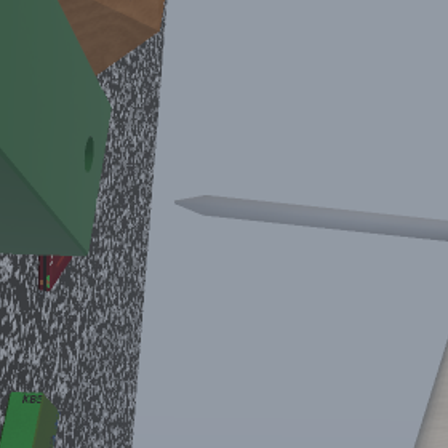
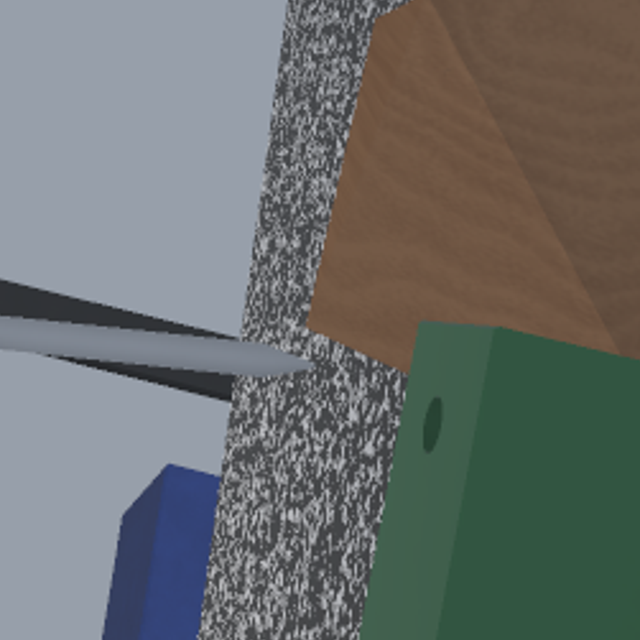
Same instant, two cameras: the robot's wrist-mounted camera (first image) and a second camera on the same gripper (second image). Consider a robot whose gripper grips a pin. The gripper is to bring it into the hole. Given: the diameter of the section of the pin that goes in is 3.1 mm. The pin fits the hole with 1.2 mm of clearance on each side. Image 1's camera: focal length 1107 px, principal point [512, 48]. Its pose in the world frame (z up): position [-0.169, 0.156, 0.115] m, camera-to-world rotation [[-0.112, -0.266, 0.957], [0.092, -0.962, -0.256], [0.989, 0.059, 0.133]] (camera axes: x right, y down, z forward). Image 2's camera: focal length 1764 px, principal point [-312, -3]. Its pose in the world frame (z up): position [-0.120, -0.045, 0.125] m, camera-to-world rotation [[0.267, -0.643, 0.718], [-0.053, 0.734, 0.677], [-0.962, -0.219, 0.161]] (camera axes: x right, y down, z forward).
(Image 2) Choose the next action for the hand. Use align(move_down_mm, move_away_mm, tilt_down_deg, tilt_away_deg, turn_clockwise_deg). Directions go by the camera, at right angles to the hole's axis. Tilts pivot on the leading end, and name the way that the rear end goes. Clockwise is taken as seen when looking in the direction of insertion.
align(2.6, 6.0, -8, 6, 0)
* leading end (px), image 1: [174, 202]
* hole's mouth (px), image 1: [89, 154]
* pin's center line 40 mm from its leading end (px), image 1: [438, 229]
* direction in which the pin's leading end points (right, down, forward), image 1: [-0.99, -0.10, 0.04]
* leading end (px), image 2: [313, 365]
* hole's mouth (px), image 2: [432, 424]
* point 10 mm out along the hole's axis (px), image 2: [323, 397]
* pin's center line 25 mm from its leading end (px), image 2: [41, 337]
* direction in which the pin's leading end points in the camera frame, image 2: [0.99, 0.10, -0.04]
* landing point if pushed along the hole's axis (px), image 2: [456, 401]
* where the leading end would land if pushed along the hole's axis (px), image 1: [86, 198]
